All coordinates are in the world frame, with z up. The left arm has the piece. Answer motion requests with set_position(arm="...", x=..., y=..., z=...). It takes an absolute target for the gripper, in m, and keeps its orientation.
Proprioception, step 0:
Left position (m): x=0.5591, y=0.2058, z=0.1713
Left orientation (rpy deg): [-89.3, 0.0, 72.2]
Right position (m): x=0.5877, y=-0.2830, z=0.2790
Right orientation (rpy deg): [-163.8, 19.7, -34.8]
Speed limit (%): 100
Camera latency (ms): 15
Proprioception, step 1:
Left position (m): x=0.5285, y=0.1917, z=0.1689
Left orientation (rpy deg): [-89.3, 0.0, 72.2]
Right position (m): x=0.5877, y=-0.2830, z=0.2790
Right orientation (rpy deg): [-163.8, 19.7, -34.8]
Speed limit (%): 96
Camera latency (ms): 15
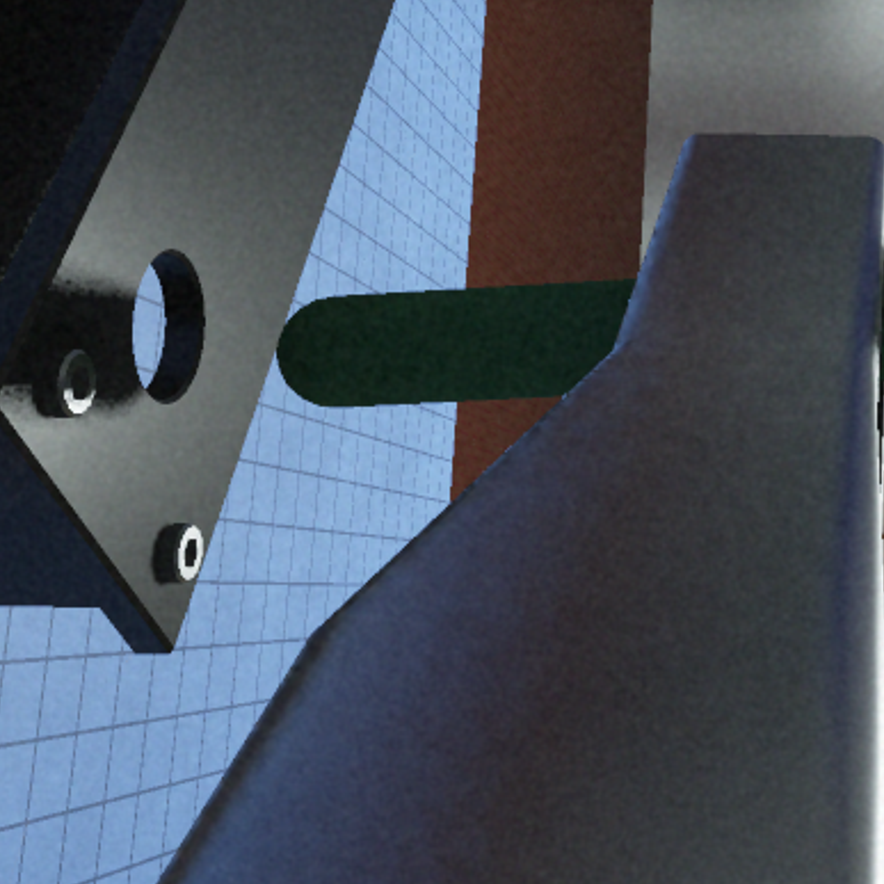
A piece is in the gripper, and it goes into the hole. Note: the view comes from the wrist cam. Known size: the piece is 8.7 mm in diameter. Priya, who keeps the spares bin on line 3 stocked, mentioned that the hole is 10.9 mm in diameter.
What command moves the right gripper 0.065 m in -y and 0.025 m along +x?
set_position(arm="right", x=0.6127, y=-0.3480, z=0.2790)

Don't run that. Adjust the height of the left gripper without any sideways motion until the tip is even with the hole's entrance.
set_position(arm="left", x=0.5285, y=0.1917, z=0.1622)

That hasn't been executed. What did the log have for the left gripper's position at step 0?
x=0.5591, y=0.2058, z=0.1713
